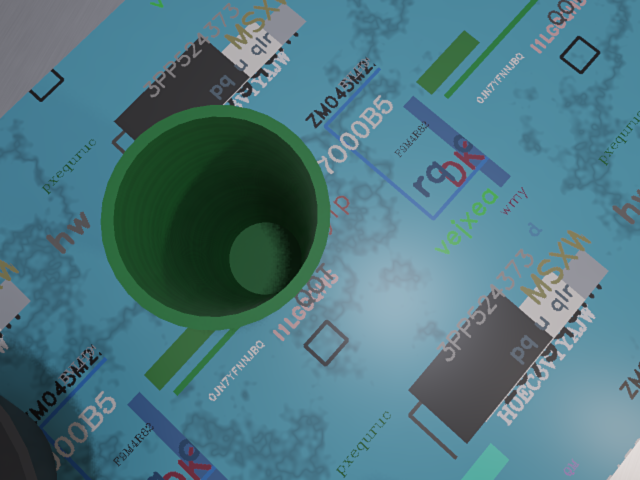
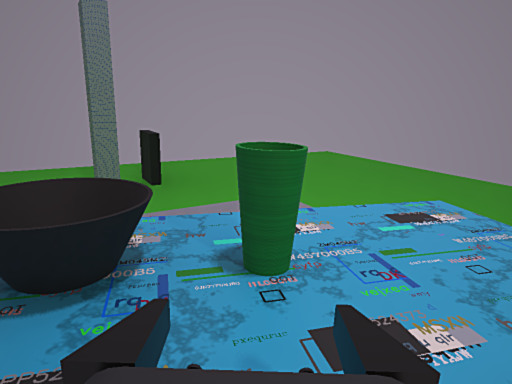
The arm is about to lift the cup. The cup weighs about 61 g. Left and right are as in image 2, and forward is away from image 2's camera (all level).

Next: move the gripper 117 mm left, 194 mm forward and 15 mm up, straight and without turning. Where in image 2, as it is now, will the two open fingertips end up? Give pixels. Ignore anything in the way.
(100, 178) and (174, 180)

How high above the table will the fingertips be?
71 mm

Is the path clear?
No
